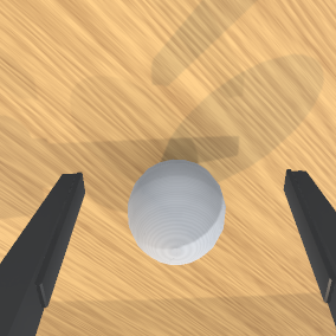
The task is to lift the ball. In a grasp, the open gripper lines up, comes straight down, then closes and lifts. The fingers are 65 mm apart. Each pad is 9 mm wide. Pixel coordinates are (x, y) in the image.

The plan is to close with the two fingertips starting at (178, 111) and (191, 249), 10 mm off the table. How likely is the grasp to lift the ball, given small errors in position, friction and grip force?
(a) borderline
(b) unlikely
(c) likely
c
